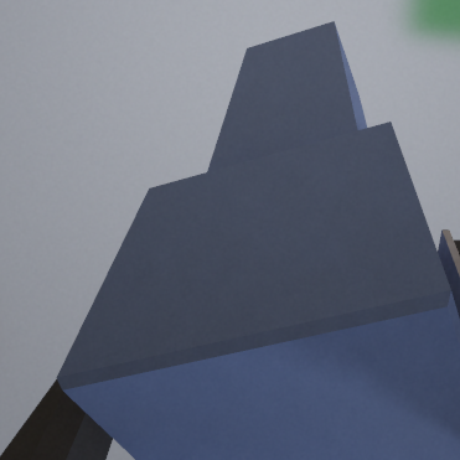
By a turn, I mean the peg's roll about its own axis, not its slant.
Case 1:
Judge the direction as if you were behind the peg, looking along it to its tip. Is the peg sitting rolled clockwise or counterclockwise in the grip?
counterclockwise

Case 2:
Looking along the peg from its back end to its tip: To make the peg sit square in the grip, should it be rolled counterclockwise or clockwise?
clockwise

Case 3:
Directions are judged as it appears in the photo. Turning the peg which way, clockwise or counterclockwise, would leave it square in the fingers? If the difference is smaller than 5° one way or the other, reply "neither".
clockwise
